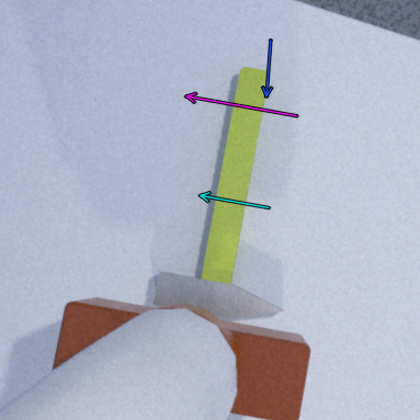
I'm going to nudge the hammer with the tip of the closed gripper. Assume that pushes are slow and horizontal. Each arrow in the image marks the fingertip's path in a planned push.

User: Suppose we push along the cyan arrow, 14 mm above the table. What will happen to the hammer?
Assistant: It slides, and turns counterclockwise by about 35° (seen from above).
